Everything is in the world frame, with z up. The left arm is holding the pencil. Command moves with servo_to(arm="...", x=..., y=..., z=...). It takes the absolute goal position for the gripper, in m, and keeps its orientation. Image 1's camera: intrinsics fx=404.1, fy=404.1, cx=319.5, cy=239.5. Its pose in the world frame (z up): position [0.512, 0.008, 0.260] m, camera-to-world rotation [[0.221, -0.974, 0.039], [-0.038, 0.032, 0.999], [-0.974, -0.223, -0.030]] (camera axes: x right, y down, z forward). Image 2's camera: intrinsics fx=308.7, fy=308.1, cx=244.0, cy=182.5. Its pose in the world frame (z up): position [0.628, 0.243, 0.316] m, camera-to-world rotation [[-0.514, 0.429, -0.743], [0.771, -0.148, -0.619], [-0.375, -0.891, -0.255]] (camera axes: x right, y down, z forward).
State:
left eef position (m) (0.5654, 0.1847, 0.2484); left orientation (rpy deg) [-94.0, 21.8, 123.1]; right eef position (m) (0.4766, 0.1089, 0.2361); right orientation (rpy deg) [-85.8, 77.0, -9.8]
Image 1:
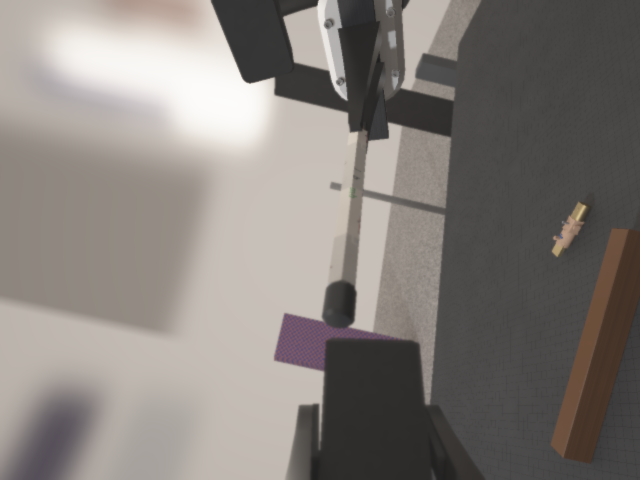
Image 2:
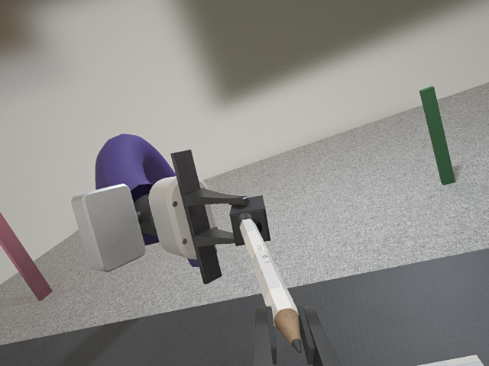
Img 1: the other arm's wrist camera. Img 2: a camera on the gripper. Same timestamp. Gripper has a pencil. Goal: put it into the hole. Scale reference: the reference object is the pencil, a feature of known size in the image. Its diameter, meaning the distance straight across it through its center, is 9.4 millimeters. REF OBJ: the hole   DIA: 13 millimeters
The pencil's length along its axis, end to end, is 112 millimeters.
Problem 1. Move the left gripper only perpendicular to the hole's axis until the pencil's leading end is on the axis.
servo_to(arm="left", x=0.5655, y=0.1863, z=0.2387)

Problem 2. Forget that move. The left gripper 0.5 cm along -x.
servo_to(arm="left", x=0.5604, y=0.1847, z=0.2484)
